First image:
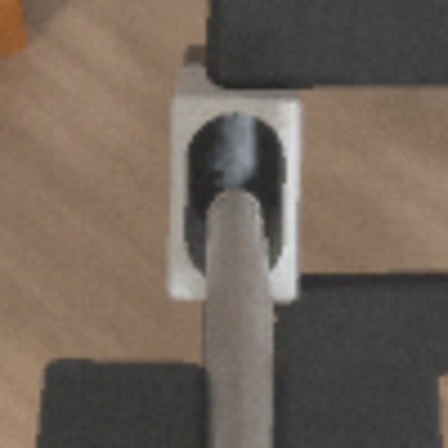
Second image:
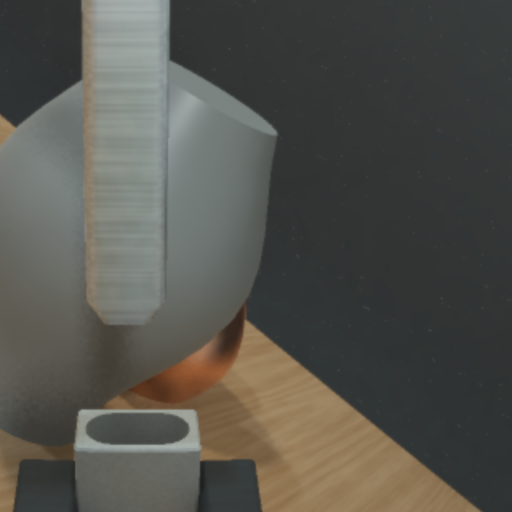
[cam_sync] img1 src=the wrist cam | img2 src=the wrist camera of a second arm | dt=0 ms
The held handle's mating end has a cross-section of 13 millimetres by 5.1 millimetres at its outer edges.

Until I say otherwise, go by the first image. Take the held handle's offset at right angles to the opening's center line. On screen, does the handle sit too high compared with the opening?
No
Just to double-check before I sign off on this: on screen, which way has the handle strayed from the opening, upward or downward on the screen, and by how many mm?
Downward, 2 mm
